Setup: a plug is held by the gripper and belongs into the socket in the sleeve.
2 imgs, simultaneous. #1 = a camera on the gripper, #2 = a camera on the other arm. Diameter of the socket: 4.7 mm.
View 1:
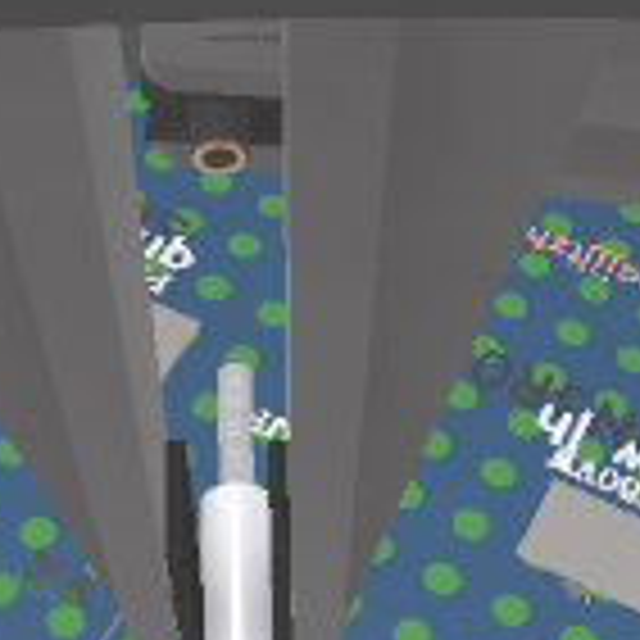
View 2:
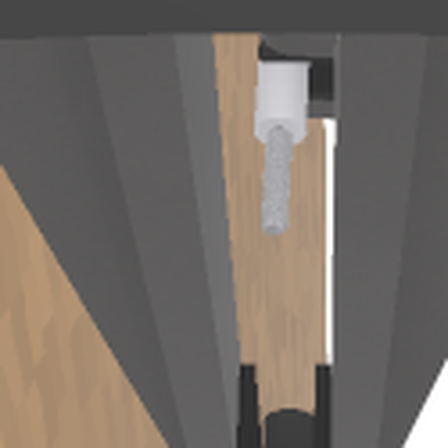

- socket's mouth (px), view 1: (219, 157)
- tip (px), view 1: (234, 368)
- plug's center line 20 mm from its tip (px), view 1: (236, 515)
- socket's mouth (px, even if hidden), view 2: (290, 418)
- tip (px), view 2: (274, 230)
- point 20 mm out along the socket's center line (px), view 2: (292, 293)
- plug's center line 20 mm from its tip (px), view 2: (280, 122)
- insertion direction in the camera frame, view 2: [0.01, 0.94, -0.33]
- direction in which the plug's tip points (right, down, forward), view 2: [-0.02, 0.94, -0.33]
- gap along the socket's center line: 30 mm
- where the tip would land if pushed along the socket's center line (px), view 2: (269, 413)
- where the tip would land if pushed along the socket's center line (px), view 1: (231, 170)
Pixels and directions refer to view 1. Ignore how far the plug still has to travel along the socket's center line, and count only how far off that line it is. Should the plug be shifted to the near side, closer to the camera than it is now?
Yes
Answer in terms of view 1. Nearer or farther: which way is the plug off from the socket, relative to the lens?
Farther
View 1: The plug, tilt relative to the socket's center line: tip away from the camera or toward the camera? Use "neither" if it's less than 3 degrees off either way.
neither
